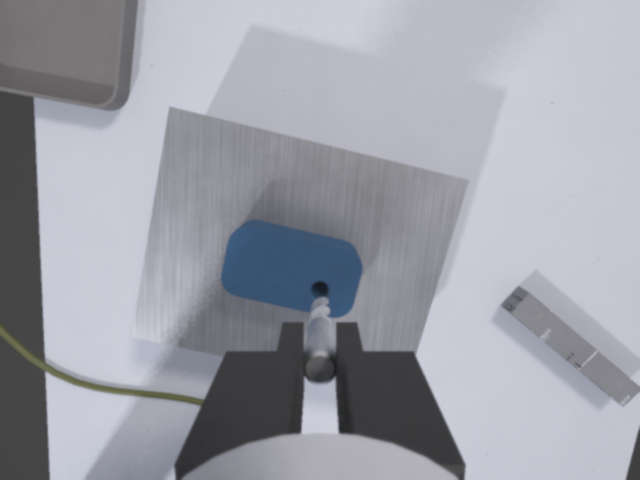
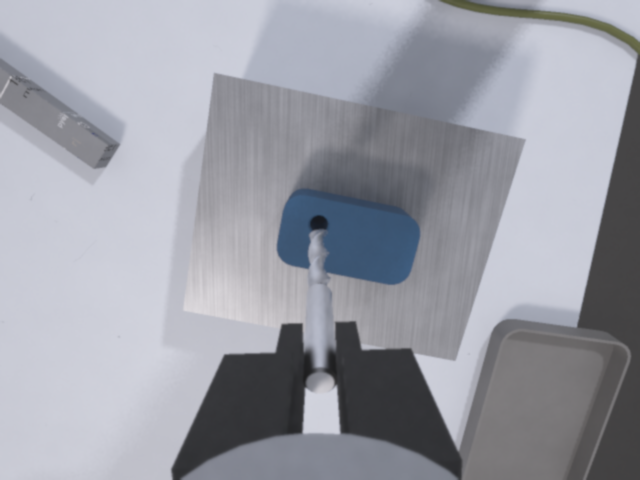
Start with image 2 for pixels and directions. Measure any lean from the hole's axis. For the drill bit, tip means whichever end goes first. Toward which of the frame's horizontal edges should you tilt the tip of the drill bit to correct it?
Toward the bottom edge

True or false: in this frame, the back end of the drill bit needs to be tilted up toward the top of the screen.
True

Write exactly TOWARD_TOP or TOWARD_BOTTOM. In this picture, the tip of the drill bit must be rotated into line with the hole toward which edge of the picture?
TOWARD_BOTTOM
